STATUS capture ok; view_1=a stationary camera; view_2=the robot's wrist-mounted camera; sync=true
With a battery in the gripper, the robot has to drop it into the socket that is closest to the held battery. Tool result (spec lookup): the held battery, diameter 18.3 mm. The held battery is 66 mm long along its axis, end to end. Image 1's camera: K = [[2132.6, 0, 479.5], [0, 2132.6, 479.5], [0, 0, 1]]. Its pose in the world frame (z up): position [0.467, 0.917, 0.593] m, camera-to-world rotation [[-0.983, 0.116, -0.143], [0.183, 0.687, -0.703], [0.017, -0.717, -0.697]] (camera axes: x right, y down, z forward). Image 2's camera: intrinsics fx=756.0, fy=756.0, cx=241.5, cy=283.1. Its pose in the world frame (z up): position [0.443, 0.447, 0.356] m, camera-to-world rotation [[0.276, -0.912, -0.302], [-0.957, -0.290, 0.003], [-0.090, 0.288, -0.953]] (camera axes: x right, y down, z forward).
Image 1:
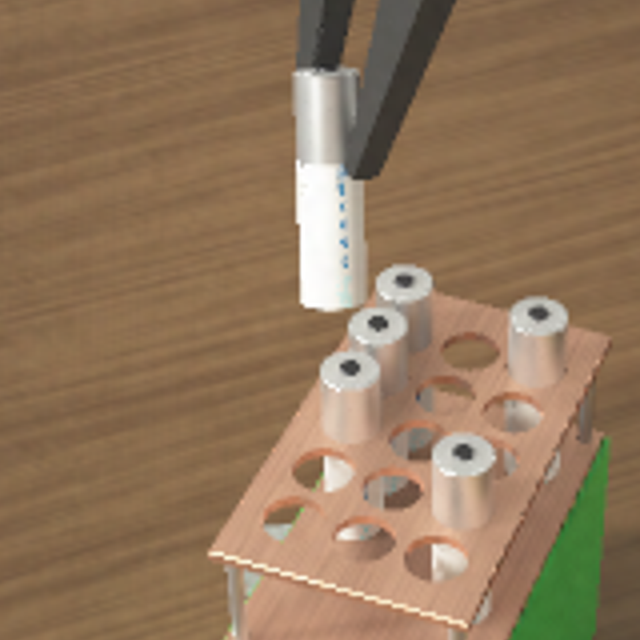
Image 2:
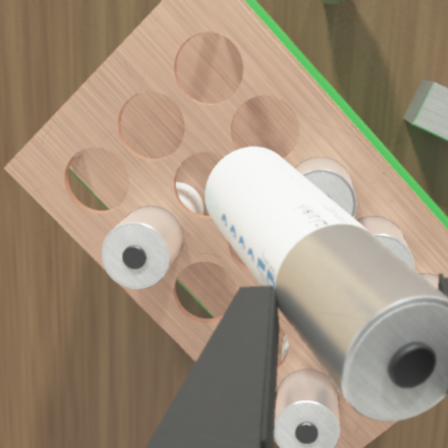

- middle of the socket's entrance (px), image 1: (323, 469)
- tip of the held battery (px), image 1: (334, 302)
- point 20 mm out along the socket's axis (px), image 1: (321, 421)
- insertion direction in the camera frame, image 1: [-0.02, 0.72, 0.70]
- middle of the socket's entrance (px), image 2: (265, 130)
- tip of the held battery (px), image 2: (249, 191)
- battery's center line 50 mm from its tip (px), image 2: (357, 307)
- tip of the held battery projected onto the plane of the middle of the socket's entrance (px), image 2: (267, 152)
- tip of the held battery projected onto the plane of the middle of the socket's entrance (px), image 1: (340, 462)

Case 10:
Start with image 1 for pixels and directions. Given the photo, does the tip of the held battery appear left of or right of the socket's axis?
right

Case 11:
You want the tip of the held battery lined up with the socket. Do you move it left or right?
left

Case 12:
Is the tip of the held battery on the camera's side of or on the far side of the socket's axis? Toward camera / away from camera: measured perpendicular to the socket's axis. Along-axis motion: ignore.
far side

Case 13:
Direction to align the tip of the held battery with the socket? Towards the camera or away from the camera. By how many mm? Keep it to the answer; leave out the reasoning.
towards, 2.9 mm

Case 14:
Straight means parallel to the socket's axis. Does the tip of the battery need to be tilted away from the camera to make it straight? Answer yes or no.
yes

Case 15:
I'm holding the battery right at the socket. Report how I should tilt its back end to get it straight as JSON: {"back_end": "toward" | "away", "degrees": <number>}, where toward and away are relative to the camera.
{"back_end": "toward", "degrees": 25}

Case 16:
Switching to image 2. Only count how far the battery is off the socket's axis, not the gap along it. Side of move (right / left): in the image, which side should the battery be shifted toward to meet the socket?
Left

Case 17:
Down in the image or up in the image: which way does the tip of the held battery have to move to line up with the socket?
up

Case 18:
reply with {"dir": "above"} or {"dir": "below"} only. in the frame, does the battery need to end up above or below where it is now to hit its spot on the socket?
{"dir": "above"}
